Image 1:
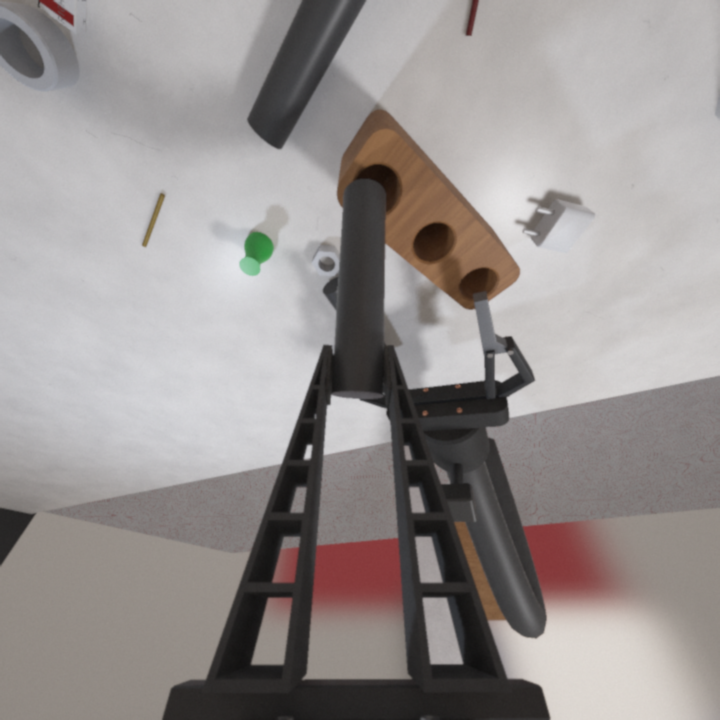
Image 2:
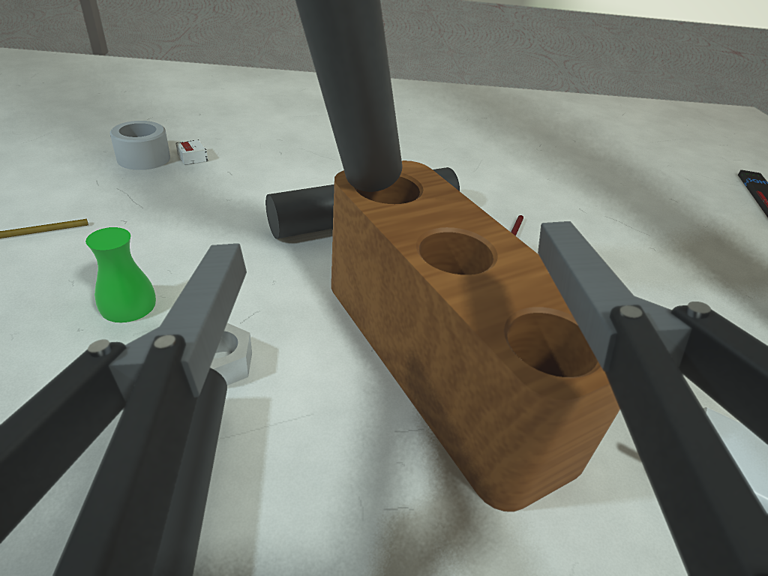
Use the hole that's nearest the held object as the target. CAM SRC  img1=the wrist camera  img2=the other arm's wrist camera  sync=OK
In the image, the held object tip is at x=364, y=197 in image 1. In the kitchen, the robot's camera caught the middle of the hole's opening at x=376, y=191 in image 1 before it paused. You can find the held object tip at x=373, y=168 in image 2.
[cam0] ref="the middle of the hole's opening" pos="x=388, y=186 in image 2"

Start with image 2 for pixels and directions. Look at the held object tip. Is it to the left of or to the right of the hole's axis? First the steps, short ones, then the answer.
Leading end at x=373, y=168, hole at x=388, y=186
Gap along the axis ≈ 7.4 mm
Pushed straight in, it lands at x=372, y=182
Its miss has a component of 16.5 px to the left
Scale that way ≈ 2.1 px/mm
Offset = 16.5 / 2.1 = 7.9 mm
Answer: Left
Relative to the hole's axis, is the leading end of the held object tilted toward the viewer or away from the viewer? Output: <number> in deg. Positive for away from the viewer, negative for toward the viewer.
+25
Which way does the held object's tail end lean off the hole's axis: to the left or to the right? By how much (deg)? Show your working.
Leading end at x=373, y=168
50 mm back along its center line: x=355, y=82
If it were straight, that would be at x=382, y=55
The difference has a component of 23.3 px to the left
At about 2.54 px/mm, that's 23.3 / 2.54 = 9.2 mm
Its tail end leans asin(9.2 / 50) = 11° that way, so its leading end points to the right
Answer: 11 deg left
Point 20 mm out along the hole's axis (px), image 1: x=378, y=203
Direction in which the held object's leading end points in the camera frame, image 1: [0.03, -0.96, 0.26]
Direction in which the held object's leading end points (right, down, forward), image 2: [0.12, 0.45, 0.89]
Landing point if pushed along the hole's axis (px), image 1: x=364, y=193
